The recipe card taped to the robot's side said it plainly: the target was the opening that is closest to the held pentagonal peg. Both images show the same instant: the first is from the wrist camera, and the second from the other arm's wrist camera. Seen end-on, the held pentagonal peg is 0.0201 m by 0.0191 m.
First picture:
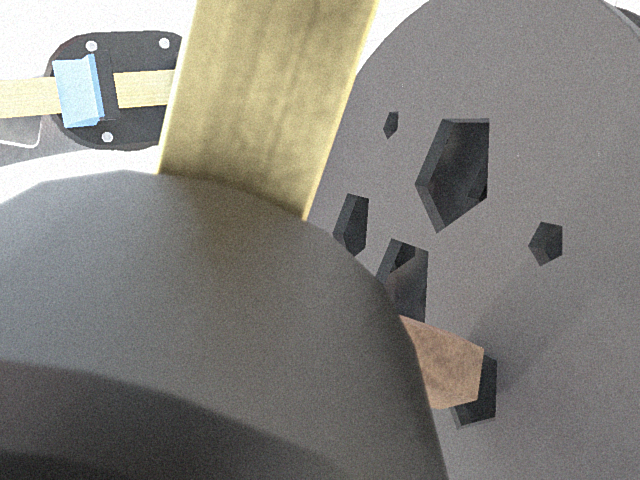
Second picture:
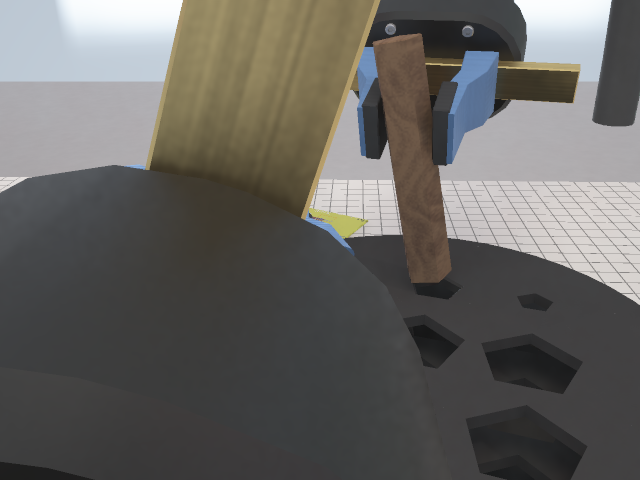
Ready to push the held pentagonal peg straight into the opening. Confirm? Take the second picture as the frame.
Not yet. Tilt the held pentagonal peg's tail end 11° right, pivoting on its tip. Shift the held pentagonal peg 0.004 m right. Then slide it straight in.
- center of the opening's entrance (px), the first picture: (468, 385)
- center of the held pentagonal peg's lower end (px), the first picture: (456, 371)
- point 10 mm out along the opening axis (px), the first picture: (437, 383)
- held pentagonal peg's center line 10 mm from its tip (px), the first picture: (427, 363)
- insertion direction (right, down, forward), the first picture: [0.90, 0.15, 0.41]
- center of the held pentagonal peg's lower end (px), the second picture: (428, 274)
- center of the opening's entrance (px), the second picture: (435, 286)
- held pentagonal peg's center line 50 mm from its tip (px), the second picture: (413, 170)
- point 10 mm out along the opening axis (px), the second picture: (437, 266)
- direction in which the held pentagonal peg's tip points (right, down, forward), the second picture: [0.19, 0.91, 0.37]
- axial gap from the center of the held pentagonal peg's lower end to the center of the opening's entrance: 0.006 m
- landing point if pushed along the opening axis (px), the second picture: (427, 285)
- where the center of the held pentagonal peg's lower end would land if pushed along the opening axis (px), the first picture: (473, 373)
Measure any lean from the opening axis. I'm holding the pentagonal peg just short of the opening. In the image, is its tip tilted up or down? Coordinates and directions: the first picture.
Down
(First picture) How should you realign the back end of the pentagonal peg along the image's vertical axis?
Tilt it down
